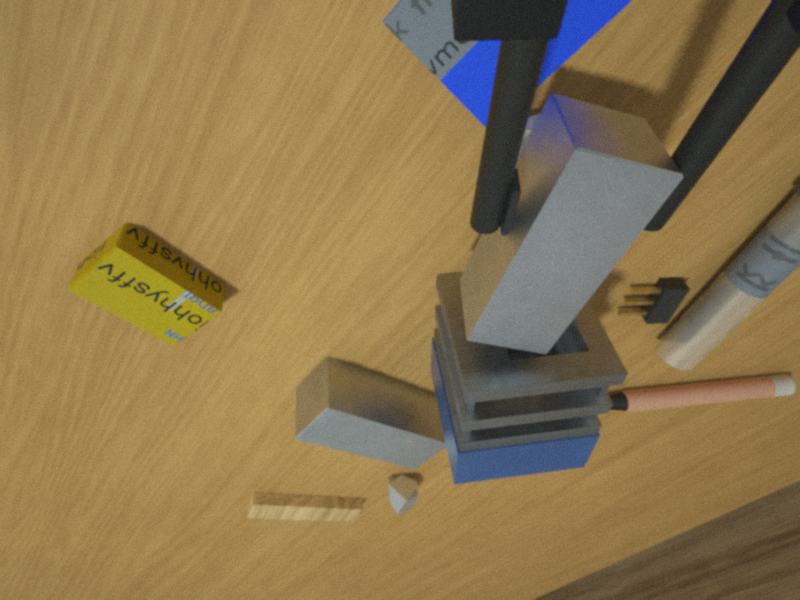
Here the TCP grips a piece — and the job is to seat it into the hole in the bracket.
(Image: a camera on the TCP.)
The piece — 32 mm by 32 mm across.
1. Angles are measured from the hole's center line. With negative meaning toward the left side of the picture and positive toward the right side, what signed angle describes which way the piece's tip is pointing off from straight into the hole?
-15.5°

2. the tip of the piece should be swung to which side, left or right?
right

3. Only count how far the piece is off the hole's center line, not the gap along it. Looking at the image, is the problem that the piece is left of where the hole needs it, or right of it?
It's left of it.

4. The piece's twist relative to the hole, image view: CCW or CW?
CW

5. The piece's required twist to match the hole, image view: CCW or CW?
CCW

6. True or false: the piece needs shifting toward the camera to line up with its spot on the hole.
False

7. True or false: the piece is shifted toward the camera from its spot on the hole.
True
